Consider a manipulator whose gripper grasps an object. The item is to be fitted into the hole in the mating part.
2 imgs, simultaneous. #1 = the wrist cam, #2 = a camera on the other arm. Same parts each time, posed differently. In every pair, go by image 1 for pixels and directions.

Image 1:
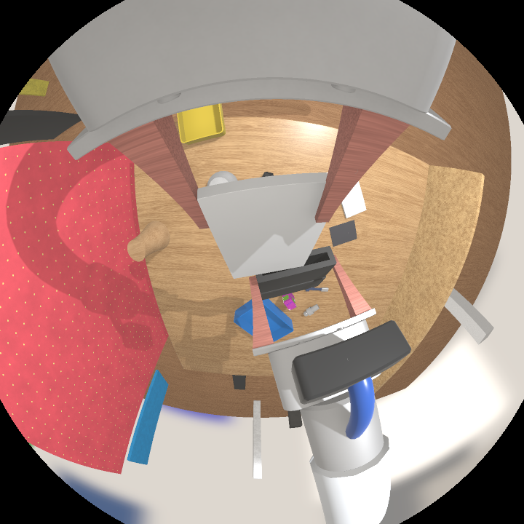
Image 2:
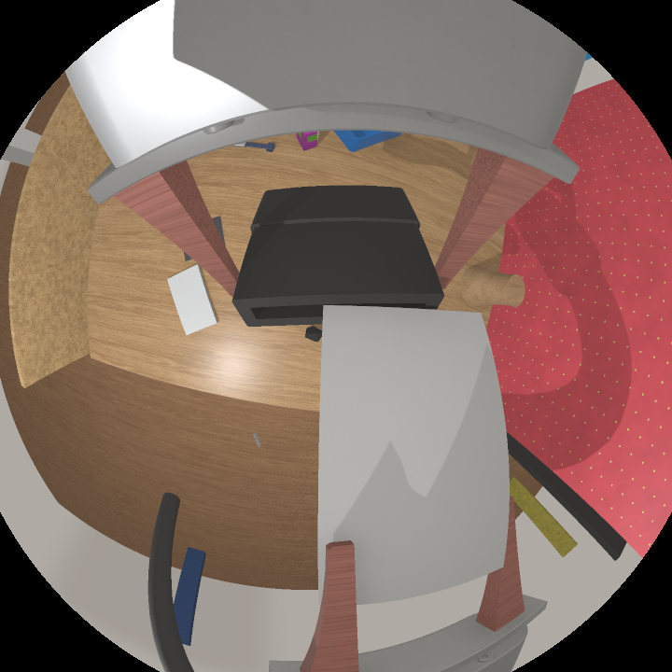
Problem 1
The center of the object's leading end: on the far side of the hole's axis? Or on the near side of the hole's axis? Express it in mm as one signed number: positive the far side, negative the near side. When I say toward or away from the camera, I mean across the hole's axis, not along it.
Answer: -10.3
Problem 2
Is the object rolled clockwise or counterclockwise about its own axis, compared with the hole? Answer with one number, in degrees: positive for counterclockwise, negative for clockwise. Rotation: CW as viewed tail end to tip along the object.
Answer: -2
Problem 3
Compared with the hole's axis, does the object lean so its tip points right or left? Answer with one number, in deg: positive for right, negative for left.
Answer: -2
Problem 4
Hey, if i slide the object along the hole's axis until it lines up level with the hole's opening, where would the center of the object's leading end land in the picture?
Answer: (268, 269)
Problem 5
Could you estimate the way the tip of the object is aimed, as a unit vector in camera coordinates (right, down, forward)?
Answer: [0.01, 0.39, 0.92]
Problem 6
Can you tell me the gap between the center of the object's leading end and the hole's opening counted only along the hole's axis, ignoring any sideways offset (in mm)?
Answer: 1.3

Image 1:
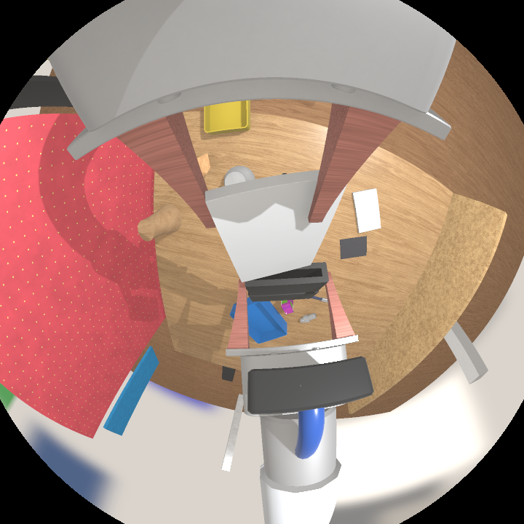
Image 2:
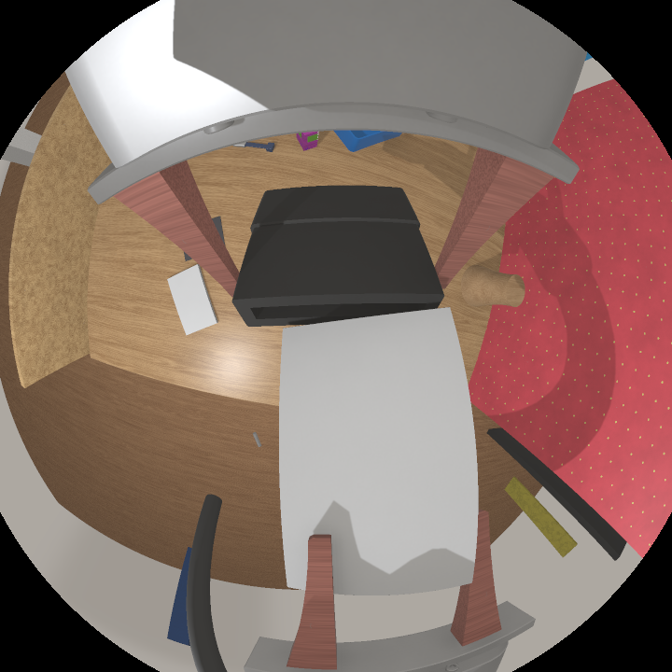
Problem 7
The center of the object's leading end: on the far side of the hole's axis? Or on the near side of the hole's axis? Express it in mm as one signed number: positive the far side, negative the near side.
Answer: 0.5
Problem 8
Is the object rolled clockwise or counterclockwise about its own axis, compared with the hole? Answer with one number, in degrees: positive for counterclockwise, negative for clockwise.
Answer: 12
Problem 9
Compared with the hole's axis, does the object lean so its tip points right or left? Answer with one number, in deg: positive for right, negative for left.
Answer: 1
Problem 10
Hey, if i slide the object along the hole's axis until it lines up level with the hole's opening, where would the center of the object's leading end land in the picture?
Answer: (276, 271)
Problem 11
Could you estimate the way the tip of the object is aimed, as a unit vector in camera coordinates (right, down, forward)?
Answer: [0.04, 0.41, 0.91]
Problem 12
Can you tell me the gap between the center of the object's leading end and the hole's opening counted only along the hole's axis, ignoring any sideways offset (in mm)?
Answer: 2.8
